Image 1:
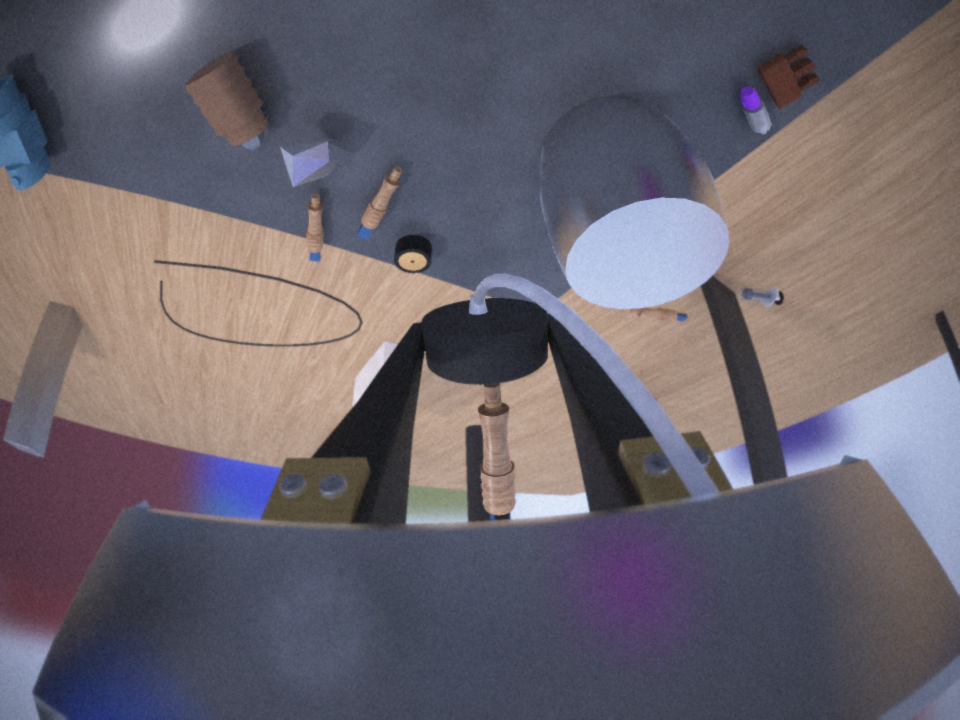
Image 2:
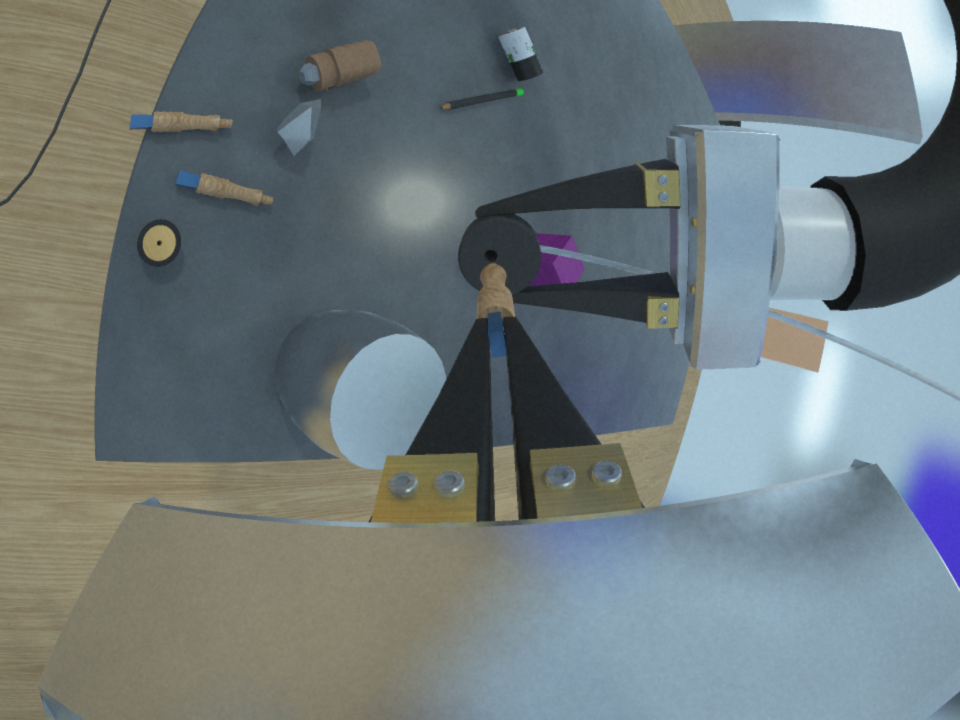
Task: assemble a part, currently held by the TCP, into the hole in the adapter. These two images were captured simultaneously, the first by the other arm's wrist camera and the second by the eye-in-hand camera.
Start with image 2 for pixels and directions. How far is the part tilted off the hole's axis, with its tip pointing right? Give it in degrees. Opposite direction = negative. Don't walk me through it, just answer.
-3

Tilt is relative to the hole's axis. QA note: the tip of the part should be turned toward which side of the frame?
Right

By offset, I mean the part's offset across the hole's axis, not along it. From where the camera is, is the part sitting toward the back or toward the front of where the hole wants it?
back

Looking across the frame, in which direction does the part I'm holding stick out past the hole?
To the right.

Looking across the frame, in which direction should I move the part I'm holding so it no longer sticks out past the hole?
To the left.

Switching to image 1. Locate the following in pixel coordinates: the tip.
x=491, y=384

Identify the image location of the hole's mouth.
x=481, y=354

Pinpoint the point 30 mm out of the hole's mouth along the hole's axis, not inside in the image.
x=486, y=423

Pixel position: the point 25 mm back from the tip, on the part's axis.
x=495, y=440

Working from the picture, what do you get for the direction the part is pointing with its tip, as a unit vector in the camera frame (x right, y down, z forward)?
[-0.08, -0.93, -0.35]

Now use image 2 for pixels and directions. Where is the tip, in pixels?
x=492, y=269

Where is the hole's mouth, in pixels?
x=490, y=256

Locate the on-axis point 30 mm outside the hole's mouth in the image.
x=488, y=276

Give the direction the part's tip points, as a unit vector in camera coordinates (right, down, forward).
[0.01, -0.53, 0.85]

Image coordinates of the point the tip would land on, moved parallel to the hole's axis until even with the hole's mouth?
x=493, y=261

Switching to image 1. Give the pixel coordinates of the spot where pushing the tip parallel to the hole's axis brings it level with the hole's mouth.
x=489, y=355
